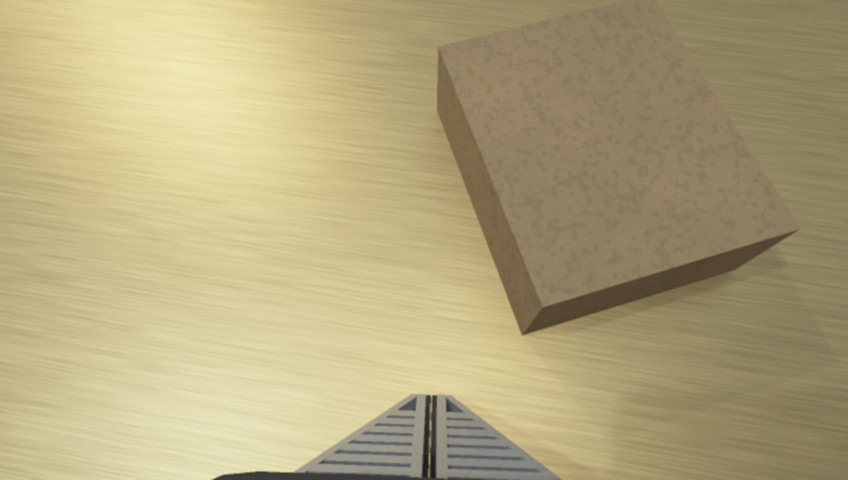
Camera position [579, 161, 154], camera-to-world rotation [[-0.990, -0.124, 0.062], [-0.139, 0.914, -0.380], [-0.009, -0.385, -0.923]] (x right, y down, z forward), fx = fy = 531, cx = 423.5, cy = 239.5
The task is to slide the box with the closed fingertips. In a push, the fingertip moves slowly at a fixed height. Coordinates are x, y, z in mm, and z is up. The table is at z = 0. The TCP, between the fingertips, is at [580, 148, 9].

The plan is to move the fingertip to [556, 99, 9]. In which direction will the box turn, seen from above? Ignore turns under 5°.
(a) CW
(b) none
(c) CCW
c
